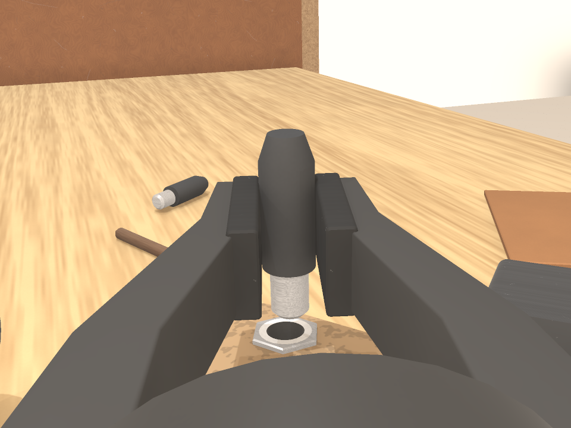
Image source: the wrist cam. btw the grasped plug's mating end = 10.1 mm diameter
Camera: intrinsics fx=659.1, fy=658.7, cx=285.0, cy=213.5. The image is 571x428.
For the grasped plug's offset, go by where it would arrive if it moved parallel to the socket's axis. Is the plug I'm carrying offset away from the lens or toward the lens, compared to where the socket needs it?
It's offset toward the lens.
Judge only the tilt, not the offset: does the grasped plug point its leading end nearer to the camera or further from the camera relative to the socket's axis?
Further
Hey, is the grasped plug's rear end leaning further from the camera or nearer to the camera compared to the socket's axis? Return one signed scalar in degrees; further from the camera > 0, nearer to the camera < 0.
-3
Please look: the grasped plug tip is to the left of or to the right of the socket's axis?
Right
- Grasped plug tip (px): (290, 312)
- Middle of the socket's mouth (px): (285, 330)
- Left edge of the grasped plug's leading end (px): (277, 312)
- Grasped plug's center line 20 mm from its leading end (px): (288, 244)
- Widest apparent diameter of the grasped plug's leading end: 26 px
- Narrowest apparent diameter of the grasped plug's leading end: 13 px
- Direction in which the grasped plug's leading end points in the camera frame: [0.03, 0.93, 0.37]
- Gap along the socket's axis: 7 mm
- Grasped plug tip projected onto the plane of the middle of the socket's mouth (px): (290, 336)
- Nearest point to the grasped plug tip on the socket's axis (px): (284, 307)
